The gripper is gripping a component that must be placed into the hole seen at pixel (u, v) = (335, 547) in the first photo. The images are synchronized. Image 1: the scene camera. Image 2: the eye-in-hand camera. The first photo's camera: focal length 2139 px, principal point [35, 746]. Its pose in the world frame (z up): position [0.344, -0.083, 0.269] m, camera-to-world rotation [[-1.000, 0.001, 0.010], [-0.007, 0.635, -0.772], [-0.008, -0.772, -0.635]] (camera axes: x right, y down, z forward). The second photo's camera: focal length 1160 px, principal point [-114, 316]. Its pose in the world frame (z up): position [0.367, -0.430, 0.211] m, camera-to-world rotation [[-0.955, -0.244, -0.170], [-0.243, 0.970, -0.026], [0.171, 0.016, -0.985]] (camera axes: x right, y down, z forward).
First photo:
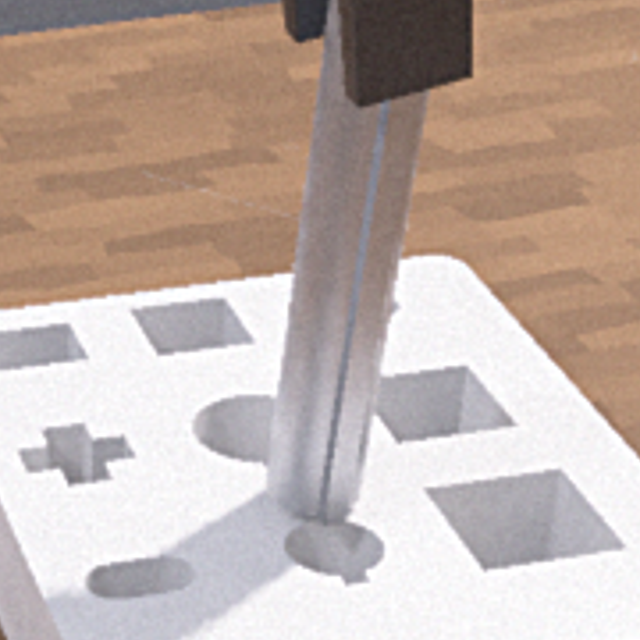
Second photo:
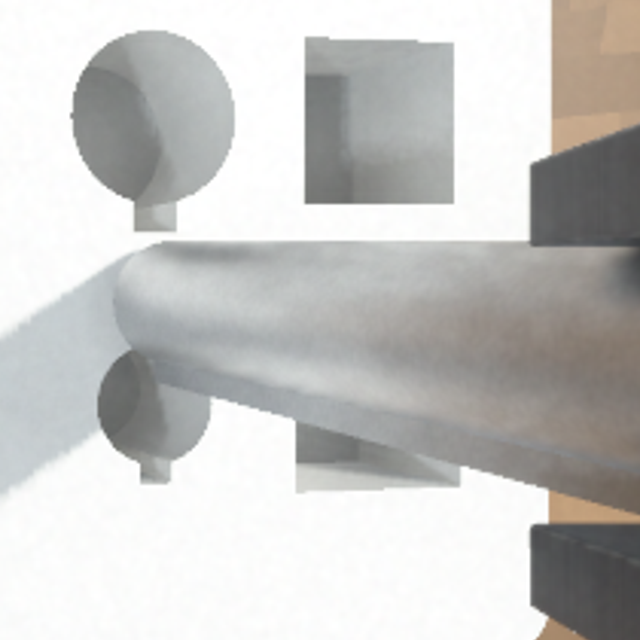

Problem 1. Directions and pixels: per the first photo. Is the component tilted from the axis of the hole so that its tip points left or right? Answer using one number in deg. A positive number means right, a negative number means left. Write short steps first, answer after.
Tip at [312, 487]
50 mm back along its center line: [346, 264]
If it were straight, that would be at [332, 259]
The difference has a component of 14.6 px right
At about 5.43 px/mm, that's 14.6 / 5.43 = 2.7 mm
Its tail end leans asin(2.7 / 50) = 3° that way, so its tip points left
So: -3
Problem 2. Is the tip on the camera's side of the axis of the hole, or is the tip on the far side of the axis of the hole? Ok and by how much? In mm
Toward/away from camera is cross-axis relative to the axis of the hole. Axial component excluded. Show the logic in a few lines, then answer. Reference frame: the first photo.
The first photo: tip at [312, 487], hole at [335, 547]
The second photo: tip at [170, 301], hole at [155, 404]
Let g be the gap along the axis, d the offset away from the first photo's camera, and s the offset to the right in the first photo
s ≈ -5.5 mm
In the first photo it looks 11.5 mm out along the axis: 0.83 g + 0.56 d = 11.5
In the second photo it looks -16.5 mm across the axis (down is positive): -0.99 d + 0.17 s = -16.5
Solving: g = 3.2 mm, d = 15.7 mm
So: 15.7 mm to the far side
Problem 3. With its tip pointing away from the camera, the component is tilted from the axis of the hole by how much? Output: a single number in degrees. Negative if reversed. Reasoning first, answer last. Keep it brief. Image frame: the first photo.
Tip at [312, 487]
50 mm back along its center line: [346, 264]
If it were straight, that would be at [332, 259]
The difference has a component of 3.7 px towards the camera
At about 2.47 px/mm, that's 3.7 / 2.47 = 1.5 mm
Its tail end leans asin(1.5 / 50) = 2° that way, so its tip points away from the camera
So: +2
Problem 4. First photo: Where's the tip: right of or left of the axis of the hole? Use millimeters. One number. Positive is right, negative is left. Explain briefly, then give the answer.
Tip at [312, 487], hole at [335, 547]
Gap along the axis ≈ 3.2 mm
Pushed straight in, it lands at [311, 501]
Its miss has a component of 27.8 px left
Scale that way ≈ 5.07 px/mm
Offset = 27.8 / 5.07 = 5.5 mm
So: -5.5
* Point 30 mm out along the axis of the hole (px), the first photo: [348, 413]
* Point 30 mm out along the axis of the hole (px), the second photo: [242, 424]
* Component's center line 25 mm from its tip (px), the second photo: [250, 310]
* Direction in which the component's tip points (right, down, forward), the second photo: [-0.21, -0.06, 0.98]
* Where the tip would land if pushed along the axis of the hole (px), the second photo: [161, 301]
